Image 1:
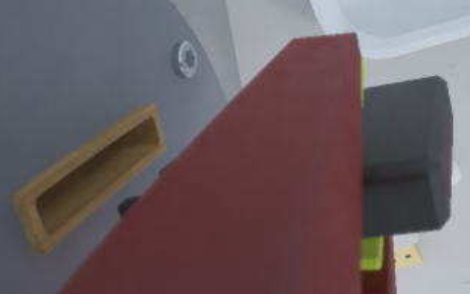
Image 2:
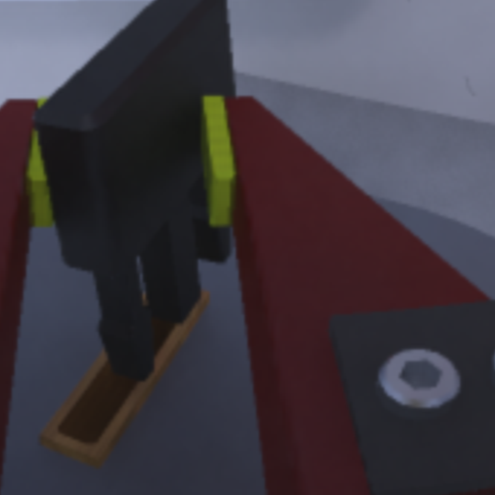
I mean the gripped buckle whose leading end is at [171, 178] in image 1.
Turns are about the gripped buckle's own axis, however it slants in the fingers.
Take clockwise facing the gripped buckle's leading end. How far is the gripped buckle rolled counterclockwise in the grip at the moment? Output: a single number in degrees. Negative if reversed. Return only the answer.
28

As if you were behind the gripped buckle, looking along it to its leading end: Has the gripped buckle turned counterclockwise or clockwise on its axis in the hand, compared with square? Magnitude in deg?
clockwise, 28 degrees

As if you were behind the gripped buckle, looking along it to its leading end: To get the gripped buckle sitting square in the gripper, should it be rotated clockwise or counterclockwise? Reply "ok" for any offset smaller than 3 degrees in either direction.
counterclockwise

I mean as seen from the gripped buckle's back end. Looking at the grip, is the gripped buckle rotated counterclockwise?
no

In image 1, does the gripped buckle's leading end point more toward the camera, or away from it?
away
